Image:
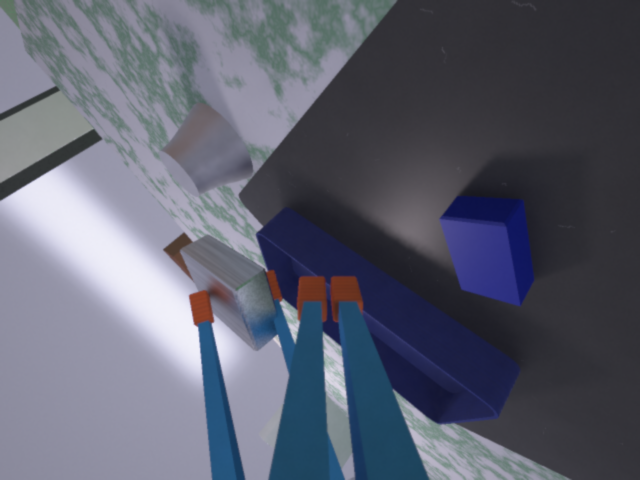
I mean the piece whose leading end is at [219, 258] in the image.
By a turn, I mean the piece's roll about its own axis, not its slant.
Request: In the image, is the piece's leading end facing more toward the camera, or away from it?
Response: toward
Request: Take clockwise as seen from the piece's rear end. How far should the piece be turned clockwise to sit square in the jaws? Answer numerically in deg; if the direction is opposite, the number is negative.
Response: -28
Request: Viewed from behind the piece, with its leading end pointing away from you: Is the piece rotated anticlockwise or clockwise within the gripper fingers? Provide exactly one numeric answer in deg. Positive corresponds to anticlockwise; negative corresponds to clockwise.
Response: -28
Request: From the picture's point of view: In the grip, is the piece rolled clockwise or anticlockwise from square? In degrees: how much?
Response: anticlockwise, 28°
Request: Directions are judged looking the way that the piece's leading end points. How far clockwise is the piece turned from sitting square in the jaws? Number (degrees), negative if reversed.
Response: 28
